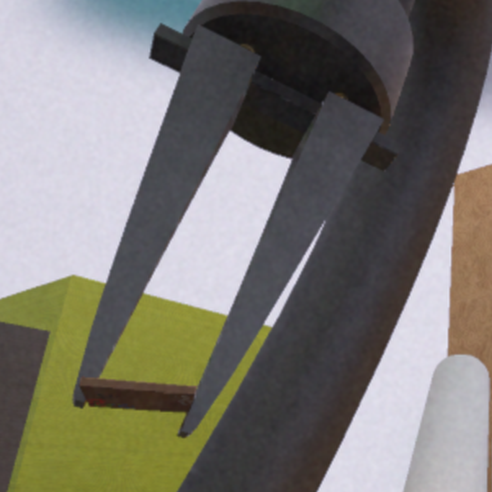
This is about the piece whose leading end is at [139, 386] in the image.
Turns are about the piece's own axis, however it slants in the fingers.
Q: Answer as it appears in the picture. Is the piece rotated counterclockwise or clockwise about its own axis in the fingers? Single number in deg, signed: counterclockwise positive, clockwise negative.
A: 13
